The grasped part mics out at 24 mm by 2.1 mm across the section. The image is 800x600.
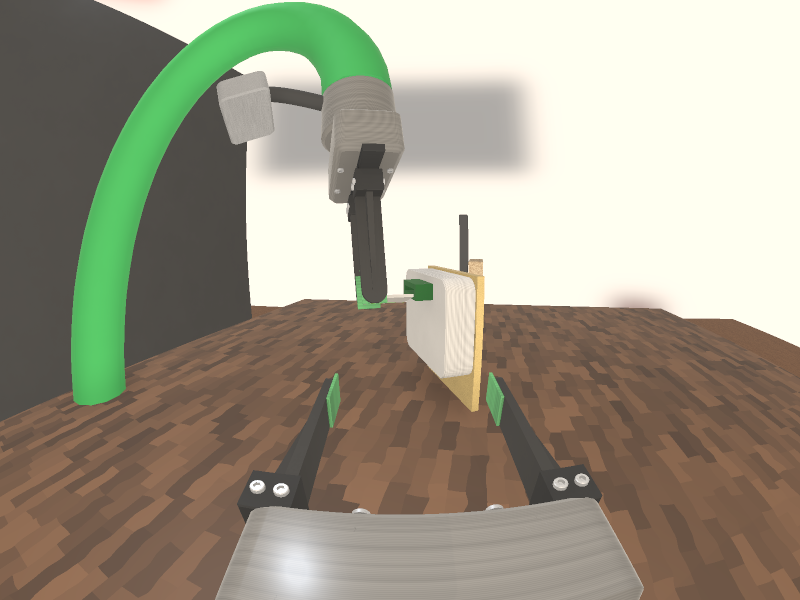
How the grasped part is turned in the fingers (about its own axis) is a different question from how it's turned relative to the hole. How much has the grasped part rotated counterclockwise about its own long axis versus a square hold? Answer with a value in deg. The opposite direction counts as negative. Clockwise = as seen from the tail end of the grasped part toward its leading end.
0
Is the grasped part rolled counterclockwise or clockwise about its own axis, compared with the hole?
counterclockwise
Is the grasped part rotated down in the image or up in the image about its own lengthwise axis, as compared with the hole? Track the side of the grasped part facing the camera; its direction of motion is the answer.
up
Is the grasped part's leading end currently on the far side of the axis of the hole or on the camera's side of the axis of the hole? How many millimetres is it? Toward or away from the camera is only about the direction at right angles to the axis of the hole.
Hard to tell from this view: somewhere between 29.0 mm to the camera's side and 17.0 mm to the camera's side. I'd look again from closer, or from another side.
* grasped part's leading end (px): [409, 298]
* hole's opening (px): [409, 289]
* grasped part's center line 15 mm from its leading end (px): [388, 299]
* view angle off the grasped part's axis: 74°
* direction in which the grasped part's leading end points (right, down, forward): [0.97, -0.05, 0.24]
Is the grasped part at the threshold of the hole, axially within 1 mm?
no
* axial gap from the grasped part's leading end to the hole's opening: 7.6 mm
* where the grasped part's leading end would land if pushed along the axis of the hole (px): [419, 297]
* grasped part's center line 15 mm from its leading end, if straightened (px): [388, 299]
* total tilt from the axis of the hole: 0°
